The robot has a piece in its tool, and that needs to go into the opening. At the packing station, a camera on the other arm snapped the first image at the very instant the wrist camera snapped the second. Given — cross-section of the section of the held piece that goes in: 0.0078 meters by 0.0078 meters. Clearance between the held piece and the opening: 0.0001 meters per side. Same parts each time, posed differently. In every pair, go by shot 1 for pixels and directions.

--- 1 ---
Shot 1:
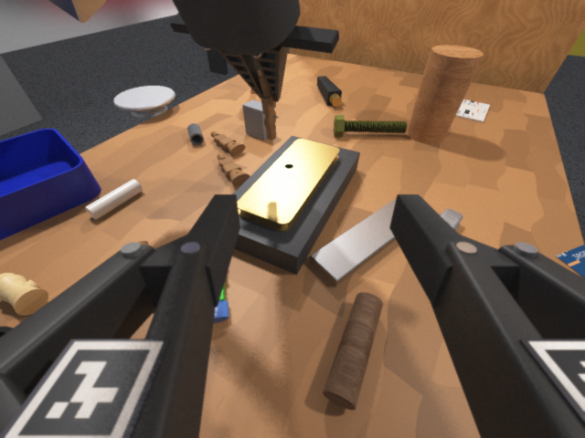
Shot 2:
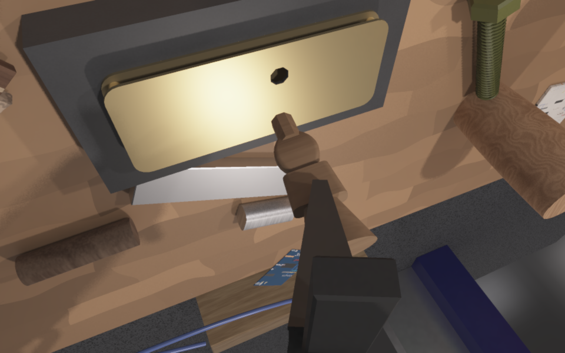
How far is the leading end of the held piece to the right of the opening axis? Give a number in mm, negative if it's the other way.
-15.2
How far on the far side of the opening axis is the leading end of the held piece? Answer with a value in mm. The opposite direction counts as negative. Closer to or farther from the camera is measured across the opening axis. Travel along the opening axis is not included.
-7.9
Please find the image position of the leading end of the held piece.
(271, 137)
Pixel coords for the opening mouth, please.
(289, 166)
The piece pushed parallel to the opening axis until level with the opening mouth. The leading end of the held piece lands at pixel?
(273, 171)
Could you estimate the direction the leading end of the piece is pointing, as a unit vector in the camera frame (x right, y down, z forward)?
[0.01, 0.64, 0.77]

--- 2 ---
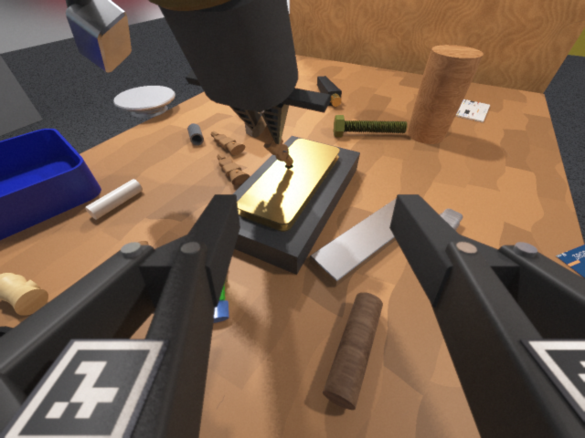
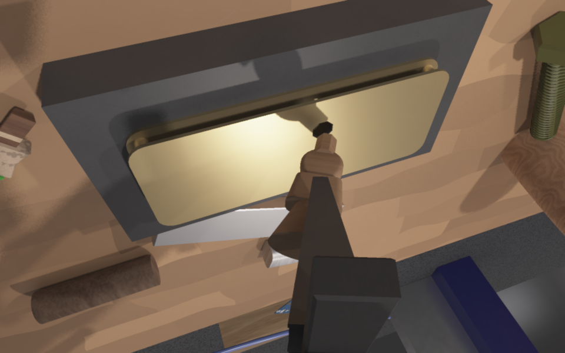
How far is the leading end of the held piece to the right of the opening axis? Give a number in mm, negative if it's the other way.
+1.1
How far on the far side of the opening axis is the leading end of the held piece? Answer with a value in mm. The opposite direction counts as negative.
-0.9
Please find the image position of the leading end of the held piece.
(290, 162)
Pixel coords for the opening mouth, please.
(289, 166)
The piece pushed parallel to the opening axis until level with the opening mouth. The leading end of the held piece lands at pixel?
(290, 166)
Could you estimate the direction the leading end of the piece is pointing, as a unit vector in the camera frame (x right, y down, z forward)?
[0.43, 0.34, 0.84]

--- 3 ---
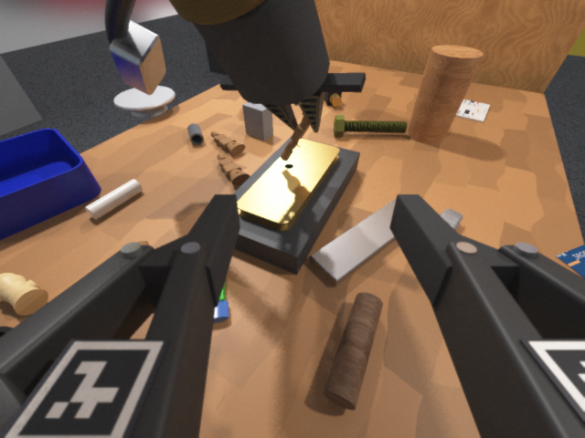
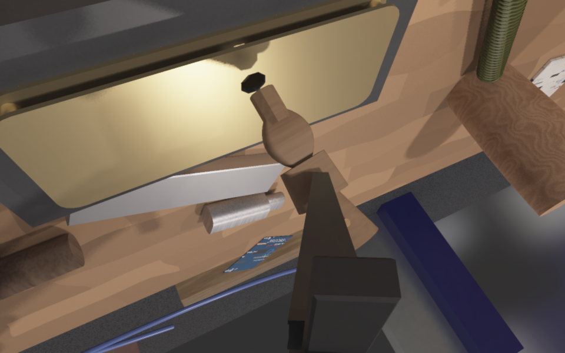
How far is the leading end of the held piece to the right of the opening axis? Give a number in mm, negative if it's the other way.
-4.7
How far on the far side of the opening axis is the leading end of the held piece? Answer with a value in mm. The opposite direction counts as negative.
+1.3
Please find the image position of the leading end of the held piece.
(284, 158)
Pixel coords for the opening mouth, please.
(289, 166)
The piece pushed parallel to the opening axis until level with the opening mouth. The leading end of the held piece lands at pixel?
(284, 165)
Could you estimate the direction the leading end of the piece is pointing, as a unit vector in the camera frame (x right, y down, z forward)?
[-0.46, 0.58, 0.67]

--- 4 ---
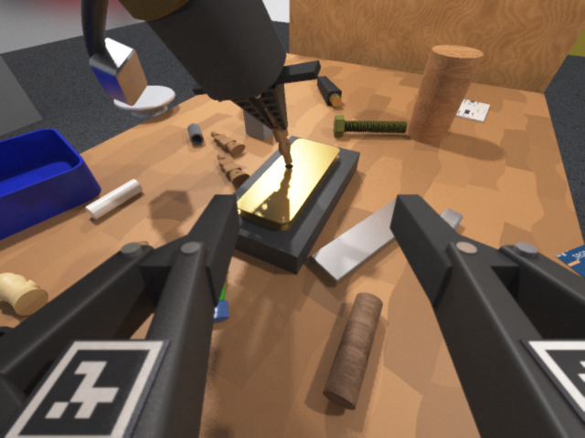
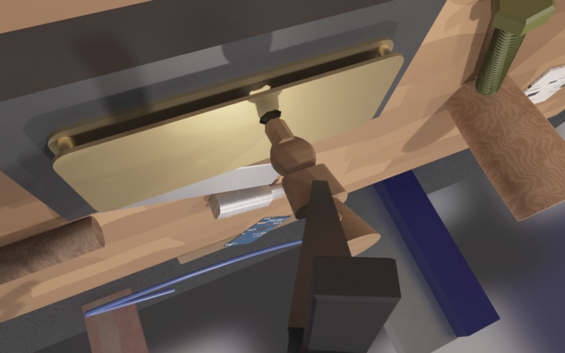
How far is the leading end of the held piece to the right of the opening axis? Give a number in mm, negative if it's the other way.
-0.1
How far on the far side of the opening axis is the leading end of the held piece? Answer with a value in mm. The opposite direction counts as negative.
-0.1
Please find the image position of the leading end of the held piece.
(288, 162)
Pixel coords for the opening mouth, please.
(289, 166)
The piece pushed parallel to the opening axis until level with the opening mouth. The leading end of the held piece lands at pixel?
(288, 166)
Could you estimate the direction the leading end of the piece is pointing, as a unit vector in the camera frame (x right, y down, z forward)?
[0.23, 0.75, 0.61]

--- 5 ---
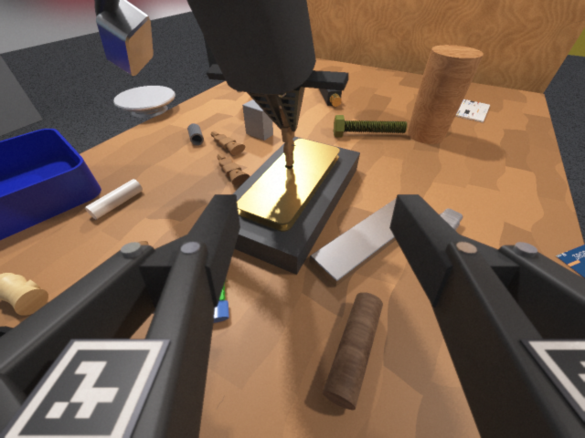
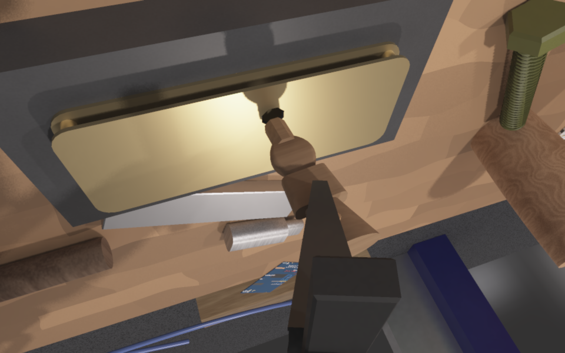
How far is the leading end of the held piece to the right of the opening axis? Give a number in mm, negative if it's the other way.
+0.8
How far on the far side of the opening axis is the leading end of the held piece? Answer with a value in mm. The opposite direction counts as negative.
-1.1
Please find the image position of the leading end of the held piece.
(289, 164)
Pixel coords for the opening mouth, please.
(289, 166)
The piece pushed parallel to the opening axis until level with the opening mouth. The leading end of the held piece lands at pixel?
(289, 166)
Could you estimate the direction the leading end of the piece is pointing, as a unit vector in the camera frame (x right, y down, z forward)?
[0.04, 0.77, 0.64]

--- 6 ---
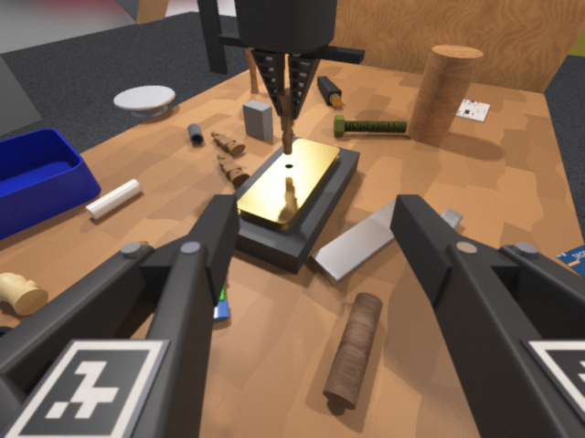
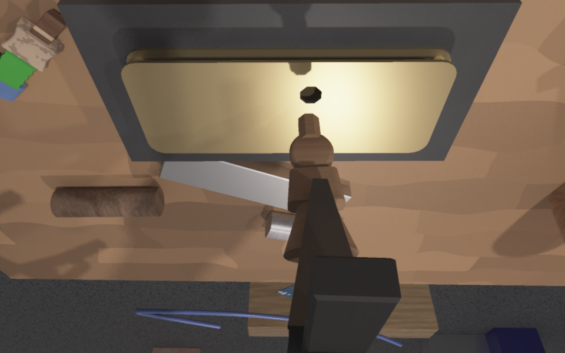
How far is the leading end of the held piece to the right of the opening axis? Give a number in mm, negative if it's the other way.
-1.1
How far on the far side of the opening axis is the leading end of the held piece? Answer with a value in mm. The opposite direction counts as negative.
-1.2
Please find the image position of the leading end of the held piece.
(287, 153)
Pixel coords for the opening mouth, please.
(289, 166)
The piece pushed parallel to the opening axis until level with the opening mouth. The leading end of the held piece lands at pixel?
(287, 166)
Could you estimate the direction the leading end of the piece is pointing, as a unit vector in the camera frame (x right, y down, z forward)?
[-0.01, 0.72, 0.69]
